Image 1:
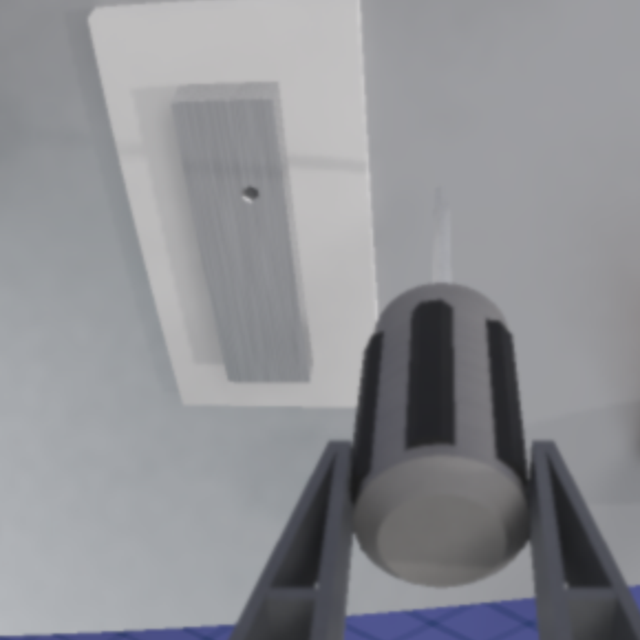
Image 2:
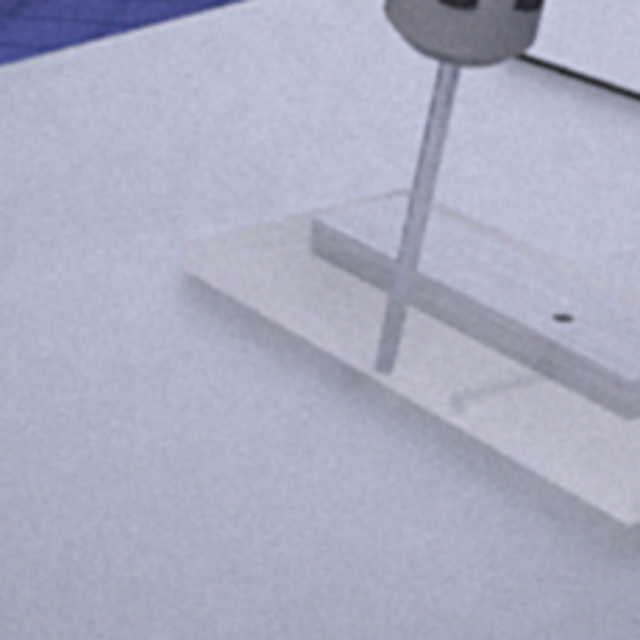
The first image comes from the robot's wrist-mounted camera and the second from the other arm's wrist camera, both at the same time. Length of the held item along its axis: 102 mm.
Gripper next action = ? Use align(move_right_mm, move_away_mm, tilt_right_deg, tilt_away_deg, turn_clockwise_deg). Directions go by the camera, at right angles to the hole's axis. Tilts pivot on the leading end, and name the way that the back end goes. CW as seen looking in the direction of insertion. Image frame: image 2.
align(27.1, 28.9, -8, 10, 0)
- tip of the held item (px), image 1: (441, 191)
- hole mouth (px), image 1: (250, 193)
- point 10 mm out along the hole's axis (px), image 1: (242, 223)
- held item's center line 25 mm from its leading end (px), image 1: (441, 246)
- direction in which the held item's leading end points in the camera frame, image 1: [0.00, -0.57, 0.82]
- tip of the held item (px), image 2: (383, 369)
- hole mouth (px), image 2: (563, 317)
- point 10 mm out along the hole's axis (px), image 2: (568, 261)
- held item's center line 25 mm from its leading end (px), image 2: (414, 229)
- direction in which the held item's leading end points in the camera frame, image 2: [-0.20, 0.82, 0.54]
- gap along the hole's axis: 0.22 cm
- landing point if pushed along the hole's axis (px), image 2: (382, 383)
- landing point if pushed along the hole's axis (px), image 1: (441, 185)
